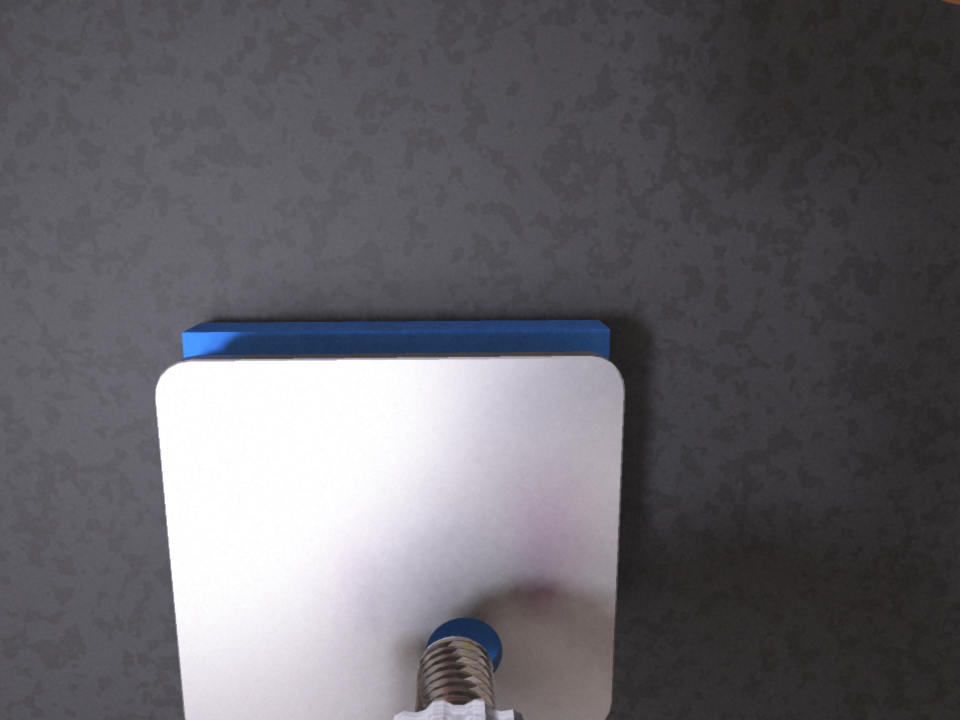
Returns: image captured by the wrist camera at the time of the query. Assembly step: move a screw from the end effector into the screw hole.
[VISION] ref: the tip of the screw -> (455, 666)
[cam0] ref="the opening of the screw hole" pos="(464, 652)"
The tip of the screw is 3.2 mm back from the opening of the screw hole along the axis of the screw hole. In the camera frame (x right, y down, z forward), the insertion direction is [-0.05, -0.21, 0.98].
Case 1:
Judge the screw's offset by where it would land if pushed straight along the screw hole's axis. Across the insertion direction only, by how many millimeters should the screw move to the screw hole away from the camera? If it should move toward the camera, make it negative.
-1.2 mm
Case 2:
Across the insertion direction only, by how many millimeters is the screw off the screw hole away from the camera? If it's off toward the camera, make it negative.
+1.2 mm
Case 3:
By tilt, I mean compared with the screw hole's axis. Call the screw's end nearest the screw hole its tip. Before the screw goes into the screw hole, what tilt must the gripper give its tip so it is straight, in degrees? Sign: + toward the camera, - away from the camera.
-4°
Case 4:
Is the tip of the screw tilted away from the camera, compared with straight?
No
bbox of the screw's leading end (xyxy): [420, 637, 489, 695]
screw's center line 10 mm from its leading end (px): (455, 699)
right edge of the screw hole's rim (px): (502, 650)
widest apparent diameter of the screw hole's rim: 77 px
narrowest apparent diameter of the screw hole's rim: 69 px
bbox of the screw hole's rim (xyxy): [426, 617, 502, 686]
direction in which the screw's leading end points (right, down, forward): [-0.05, -0.28, 0.96]
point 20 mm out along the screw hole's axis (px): (466, 713)
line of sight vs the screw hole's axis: 33°
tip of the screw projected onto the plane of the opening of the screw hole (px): (454, 657)
